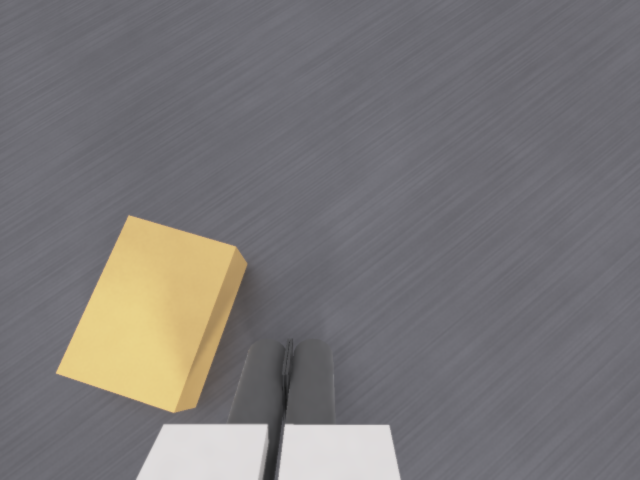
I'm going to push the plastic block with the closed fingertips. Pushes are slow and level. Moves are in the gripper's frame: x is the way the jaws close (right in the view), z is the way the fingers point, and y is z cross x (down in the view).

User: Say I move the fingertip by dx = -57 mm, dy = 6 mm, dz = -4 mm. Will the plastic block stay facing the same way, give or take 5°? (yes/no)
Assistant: no

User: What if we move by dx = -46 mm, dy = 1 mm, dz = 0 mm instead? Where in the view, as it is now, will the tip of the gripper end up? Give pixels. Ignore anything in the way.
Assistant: (142, 369)

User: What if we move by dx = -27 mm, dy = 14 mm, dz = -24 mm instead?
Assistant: (182, 465)
